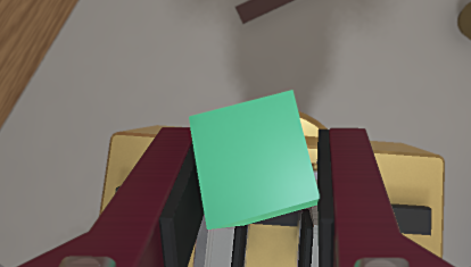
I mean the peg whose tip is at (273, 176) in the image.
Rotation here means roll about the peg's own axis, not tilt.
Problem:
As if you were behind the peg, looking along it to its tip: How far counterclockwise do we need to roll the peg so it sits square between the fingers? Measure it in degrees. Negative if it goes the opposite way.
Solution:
-14.8
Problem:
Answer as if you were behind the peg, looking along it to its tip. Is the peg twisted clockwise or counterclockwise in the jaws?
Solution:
Counterclockwise
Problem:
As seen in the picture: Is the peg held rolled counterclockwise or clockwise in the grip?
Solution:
Counterclockwise
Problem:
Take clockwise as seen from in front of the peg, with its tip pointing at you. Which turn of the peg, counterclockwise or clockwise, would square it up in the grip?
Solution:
Counterclockwise
